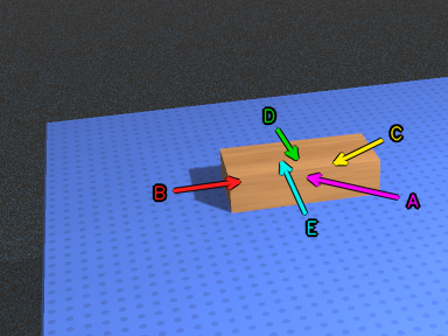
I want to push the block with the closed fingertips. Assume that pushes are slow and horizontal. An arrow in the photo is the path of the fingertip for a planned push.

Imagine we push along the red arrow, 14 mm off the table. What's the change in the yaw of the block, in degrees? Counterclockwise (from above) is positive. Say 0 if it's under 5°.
0
